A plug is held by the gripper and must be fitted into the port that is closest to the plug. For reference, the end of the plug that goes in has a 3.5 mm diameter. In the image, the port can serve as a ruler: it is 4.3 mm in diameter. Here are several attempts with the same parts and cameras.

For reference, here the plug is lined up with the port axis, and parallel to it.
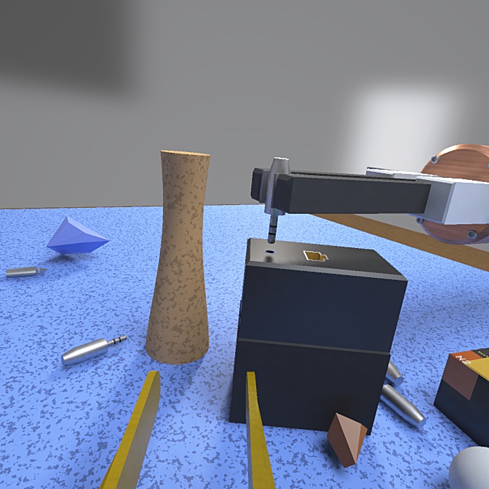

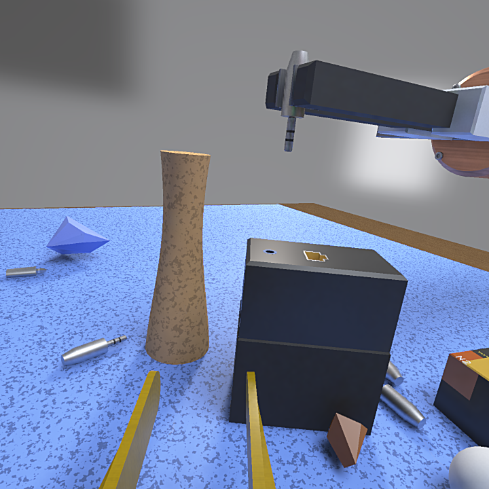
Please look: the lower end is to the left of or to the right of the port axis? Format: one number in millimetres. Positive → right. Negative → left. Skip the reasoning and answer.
+2.4
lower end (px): (287, 151)

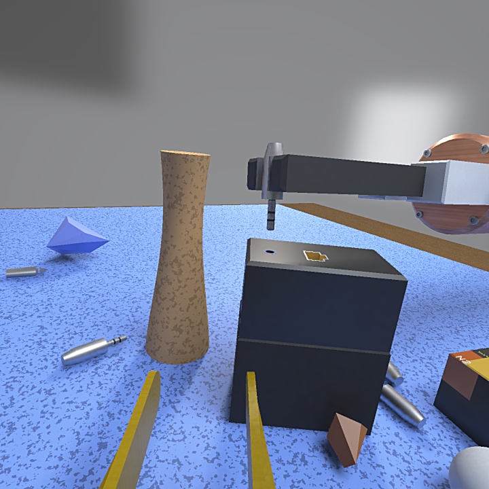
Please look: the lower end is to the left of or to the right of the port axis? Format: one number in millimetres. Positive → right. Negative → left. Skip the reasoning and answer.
-1.0
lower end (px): (270, 230)

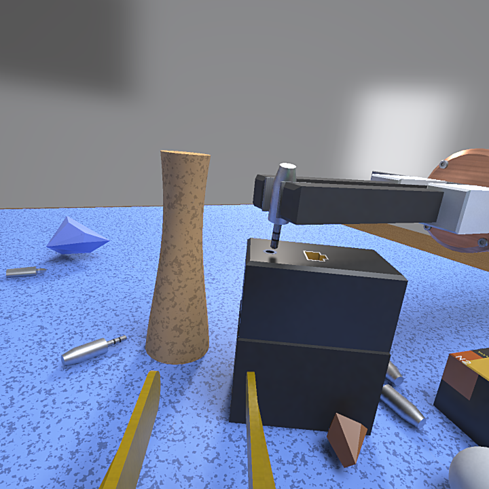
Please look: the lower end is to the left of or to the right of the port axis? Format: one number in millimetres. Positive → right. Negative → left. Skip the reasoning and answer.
+1.5
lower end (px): (273, 247)

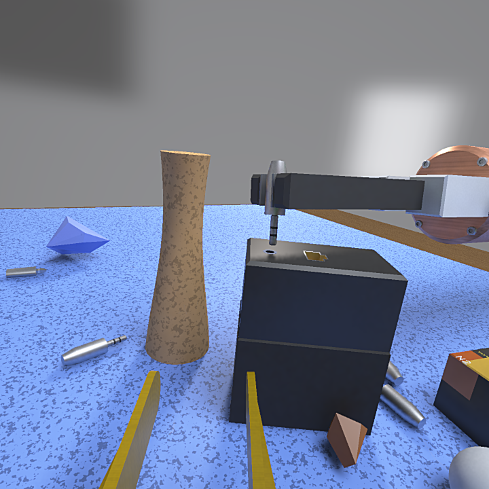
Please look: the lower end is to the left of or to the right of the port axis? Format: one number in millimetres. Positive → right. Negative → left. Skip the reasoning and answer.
+0.9
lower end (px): (272, 245)

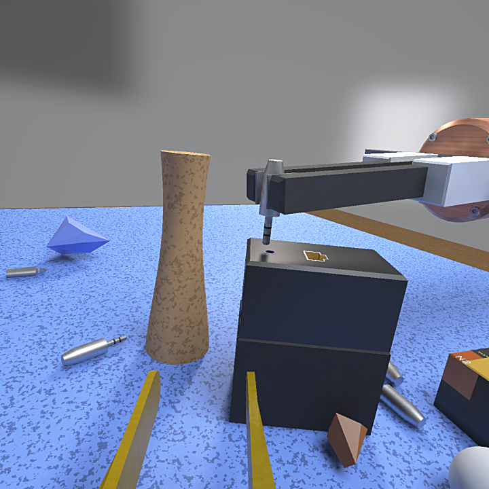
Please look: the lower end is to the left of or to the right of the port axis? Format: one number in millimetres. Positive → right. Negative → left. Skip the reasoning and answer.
-2.4
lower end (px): (265, 244)

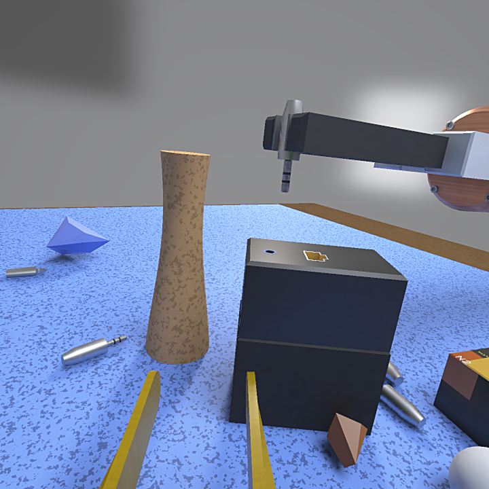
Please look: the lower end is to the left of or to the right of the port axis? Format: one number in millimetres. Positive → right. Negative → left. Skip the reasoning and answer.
+3.3
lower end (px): (284, 192)

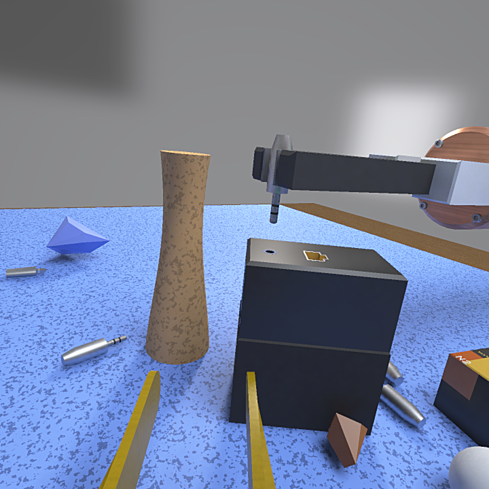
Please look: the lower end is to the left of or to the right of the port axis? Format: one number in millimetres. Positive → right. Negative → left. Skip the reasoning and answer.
-0.2
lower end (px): (273, 223)
